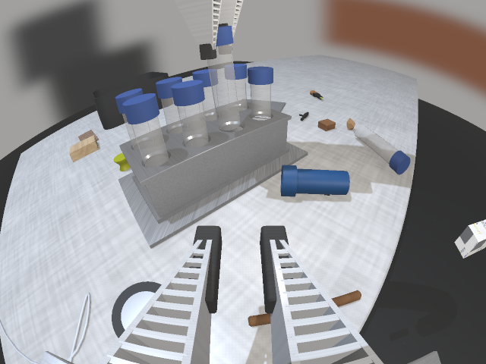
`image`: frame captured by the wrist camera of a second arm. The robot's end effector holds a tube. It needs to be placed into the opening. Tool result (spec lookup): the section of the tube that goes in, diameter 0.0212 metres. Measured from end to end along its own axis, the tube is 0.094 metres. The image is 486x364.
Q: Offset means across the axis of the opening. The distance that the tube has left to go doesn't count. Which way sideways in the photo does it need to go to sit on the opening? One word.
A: right
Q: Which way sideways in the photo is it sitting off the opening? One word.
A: left
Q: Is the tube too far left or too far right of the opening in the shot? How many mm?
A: Left, 2.4 mm
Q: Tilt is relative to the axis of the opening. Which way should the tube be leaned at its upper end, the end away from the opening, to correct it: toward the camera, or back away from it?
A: Back away from it
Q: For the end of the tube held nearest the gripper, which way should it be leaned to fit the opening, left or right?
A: right
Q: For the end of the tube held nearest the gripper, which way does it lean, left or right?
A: left
